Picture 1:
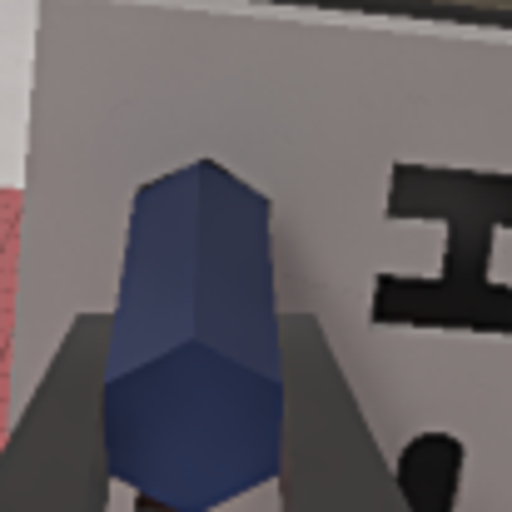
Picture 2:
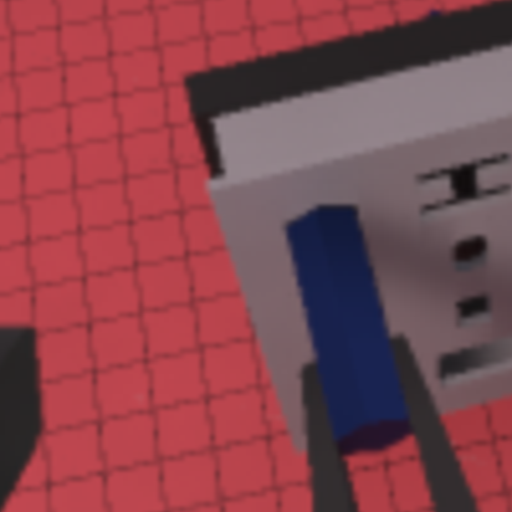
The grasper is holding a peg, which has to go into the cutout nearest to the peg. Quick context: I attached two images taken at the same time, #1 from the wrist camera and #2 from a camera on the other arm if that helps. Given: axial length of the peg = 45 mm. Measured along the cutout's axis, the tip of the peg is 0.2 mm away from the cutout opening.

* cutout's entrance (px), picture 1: (200, 230)
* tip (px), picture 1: (199, 232)
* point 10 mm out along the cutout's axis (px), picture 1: (199, 266)
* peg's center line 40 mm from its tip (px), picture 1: (194, 404)
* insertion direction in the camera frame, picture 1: [0.00, -0.25, 0.97]
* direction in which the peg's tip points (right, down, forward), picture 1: [0.00, -0.25, 0.97]
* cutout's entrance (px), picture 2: (323, 224)
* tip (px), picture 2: (323, 225)
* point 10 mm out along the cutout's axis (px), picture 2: (334, 269)
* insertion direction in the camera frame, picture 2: [-0.27, -0.80, 0.53]
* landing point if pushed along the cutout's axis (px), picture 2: (323, 225)
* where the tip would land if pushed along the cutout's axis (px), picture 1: (200, 231)
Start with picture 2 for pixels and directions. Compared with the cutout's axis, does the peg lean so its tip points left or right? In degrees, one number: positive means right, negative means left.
0
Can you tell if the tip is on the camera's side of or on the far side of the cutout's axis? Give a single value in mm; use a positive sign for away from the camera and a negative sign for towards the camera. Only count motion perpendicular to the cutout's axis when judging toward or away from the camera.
0
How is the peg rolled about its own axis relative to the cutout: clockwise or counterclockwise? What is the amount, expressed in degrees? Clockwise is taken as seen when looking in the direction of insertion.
counterclockwise, 6°
